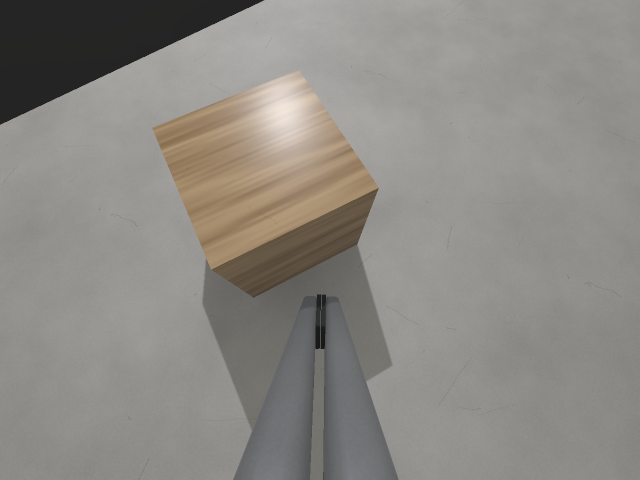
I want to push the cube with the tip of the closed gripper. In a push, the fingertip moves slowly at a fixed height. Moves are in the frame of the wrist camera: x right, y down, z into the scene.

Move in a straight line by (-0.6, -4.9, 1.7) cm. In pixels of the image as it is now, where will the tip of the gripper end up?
(308, 195)

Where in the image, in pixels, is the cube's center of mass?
(273, 196)

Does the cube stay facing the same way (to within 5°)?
No.
